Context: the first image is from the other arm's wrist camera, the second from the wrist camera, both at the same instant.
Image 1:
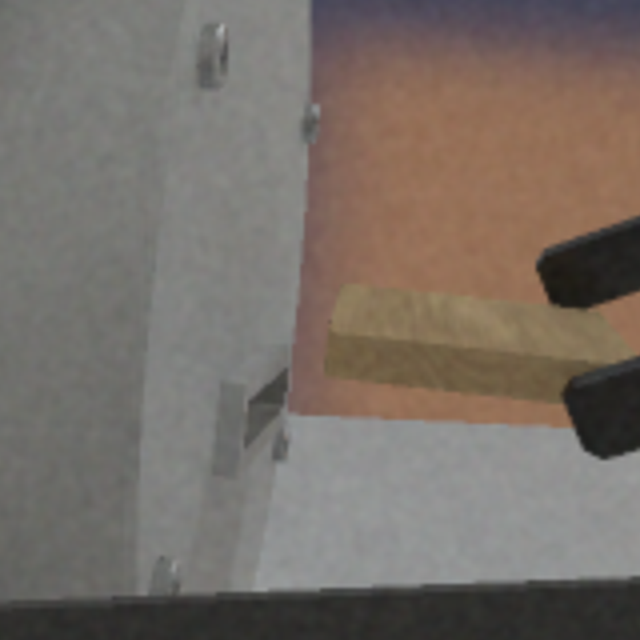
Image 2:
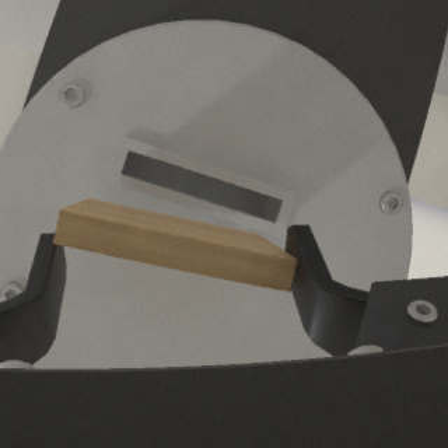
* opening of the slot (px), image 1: (268, 403)
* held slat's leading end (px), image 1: (333, 324)
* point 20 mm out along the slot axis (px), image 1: (409, 420)
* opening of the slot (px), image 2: (203, 187)
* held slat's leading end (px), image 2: (171, 227)
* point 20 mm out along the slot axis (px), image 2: (215, 192)
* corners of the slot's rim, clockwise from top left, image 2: (128, 150), (283, 200), (275, 223), (120, 174)
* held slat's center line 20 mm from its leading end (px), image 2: (173, 237)
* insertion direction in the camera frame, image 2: [-0.07, -0.09, 0.99]
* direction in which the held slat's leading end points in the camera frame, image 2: [-0.02, -0.06, 1.00]
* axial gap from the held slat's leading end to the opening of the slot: 7.6 mm
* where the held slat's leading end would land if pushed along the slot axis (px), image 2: (169, 224)
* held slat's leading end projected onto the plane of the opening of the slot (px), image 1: (281, 319)

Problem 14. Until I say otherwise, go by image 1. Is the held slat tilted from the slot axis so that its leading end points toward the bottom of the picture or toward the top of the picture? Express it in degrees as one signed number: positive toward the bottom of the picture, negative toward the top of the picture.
0

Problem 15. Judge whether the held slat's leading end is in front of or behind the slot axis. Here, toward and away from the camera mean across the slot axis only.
behind

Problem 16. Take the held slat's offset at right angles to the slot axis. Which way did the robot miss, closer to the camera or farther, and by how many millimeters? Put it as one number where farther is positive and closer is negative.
+4.0 mm

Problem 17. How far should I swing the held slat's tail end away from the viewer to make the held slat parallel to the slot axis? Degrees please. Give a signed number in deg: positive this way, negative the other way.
-3

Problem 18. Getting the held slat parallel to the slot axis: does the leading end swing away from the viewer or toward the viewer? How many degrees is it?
3° away

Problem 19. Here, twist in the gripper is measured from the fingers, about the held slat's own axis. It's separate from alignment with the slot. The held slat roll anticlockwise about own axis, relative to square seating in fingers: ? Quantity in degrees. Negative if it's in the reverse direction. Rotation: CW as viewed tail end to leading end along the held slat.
-14

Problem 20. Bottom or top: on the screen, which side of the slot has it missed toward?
top

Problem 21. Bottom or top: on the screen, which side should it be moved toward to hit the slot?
bottom

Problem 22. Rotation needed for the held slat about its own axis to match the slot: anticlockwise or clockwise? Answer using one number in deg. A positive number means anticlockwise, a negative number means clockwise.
-6

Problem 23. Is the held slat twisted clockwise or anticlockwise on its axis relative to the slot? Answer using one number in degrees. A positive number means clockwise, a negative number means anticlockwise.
-6

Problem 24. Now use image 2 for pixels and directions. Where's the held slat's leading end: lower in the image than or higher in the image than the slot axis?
lower

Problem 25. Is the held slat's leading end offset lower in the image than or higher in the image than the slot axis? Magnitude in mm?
9.4 mm lower
